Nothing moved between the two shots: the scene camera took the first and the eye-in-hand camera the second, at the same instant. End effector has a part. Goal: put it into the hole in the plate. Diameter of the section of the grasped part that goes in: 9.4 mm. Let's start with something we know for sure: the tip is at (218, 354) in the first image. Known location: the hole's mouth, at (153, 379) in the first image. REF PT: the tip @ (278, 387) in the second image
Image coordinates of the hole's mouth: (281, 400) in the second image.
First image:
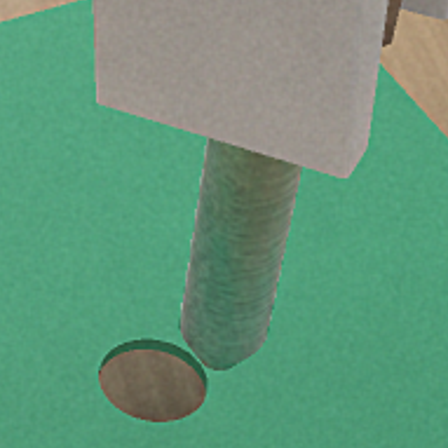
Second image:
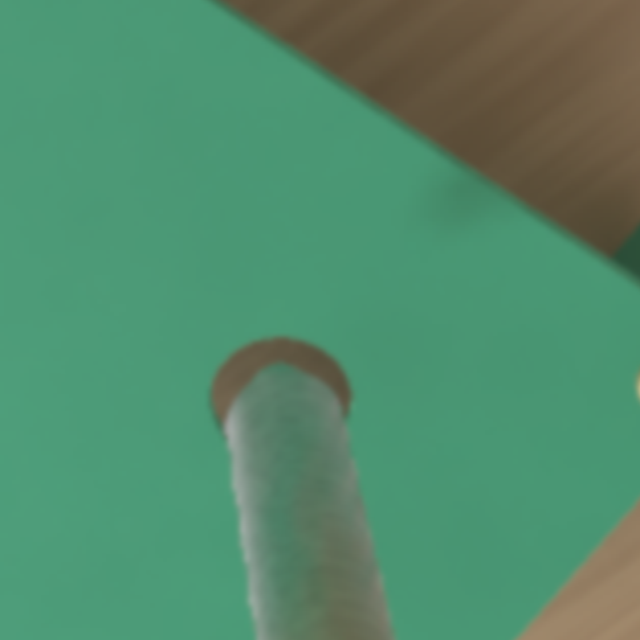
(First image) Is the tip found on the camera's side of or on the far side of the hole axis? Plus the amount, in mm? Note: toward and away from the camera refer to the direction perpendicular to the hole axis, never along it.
1.9 mm to the camera's side
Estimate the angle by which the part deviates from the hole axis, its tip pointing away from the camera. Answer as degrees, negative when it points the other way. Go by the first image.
8
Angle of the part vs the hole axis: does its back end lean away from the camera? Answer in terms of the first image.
No
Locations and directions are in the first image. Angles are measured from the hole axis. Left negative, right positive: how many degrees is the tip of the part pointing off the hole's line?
2°
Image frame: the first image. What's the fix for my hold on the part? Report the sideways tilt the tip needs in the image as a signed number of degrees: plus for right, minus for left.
-2°
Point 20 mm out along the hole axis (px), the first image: (179, 261)
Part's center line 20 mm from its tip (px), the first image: (237, 246)
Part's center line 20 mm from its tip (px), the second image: (304, 528)
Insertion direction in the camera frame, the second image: [0.00, -0.33, 0.94]
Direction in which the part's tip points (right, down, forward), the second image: [-0.14, -0.33, 0.93]
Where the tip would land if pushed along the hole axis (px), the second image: (282, 332)
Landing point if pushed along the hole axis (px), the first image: (205, 404)
